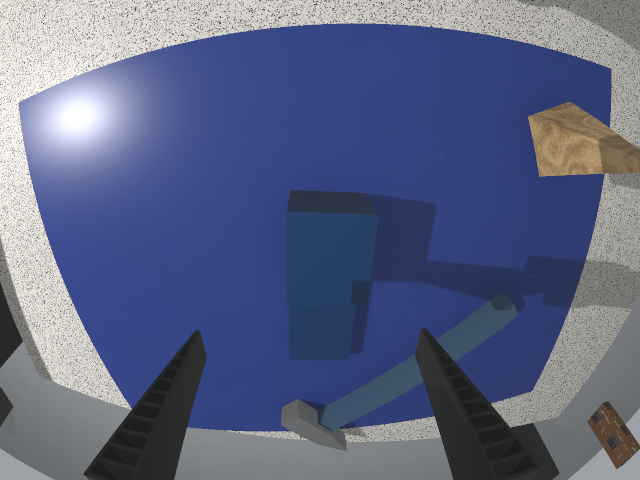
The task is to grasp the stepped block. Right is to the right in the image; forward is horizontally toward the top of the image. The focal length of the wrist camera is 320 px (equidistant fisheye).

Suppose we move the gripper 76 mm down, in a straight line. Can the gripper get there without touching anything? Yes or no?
Yes

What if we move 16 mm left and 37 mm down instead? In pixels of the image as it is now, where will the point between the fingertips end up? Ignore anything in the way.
[281, 302]

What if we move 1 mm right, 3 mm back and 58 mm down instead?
[311, 286]

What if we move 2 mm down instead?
[310, 344]

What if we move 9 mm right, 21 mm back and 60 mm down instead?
[324, 308]

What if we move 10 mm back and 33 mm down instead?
[310, 320]

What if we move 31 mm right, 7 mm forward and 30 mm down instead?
[369, 297]

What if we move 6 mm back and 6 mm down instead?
[310, 348]

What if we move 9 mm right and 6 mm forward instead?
[330, 337]
